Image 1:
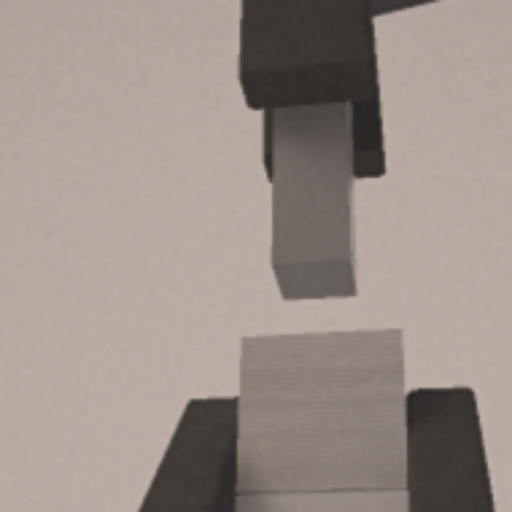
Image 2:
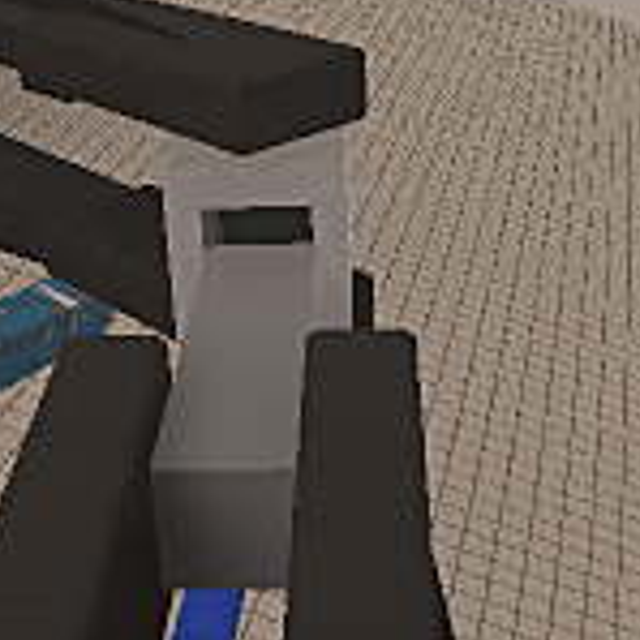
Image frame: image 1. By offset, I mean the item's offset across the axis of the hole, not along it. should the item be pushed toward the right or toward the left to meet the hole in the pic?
toward the right

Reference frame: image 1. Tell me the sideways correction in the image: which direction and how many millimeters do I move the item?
Right, 1.3 mm

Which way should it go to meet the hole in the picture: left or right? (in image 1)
Right

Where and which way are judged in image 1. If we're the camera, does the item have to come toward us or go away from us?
toward us
